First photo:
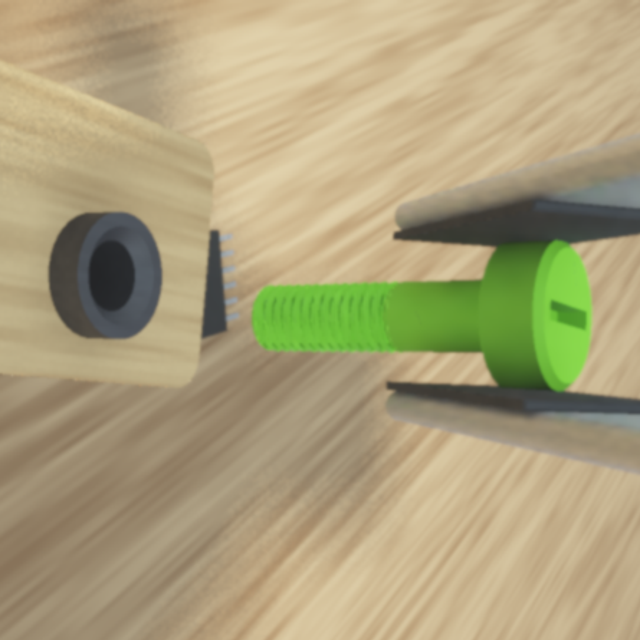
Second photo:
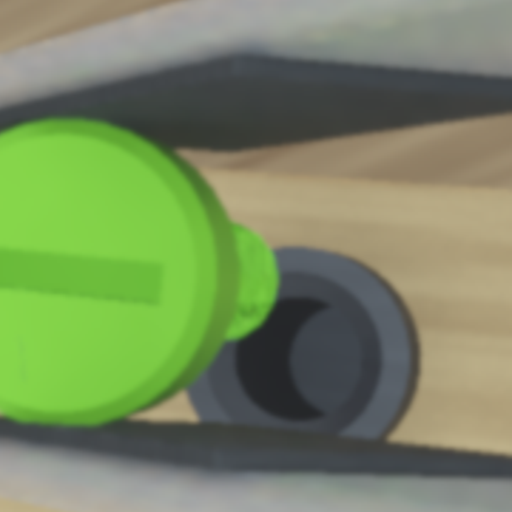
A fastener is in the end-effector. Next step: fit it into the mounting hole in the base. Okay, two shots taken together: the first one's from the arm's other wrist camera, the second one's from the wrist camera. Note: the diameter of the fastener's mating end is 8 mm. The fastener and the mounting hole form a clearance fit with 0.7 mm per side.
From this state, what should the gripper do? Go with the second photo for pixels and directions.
Tilt the fastener's rear end 2° left, pivoting on its leading end. Move the fastener 4.9 mm down in the image. Then guide it straight in.
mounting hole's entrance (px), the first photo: [122, 275]
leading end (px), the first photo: [269, 318]
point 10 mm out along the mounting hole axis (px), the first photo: [183, 276]
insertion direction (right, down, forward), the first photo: [-0.84, -0.04, 0.54]
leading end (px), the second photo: [217, 279]
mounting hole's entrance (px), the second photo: [292, 358]
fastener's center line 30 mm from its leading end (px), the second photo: [92, 274]
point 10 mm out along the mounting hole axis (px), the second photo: [261, 357]
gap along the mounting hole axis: 23.2 mm
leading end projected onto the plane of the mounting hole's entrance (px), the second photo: [295, 292]
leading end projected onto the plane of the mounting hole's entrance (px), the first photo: [120, 313]
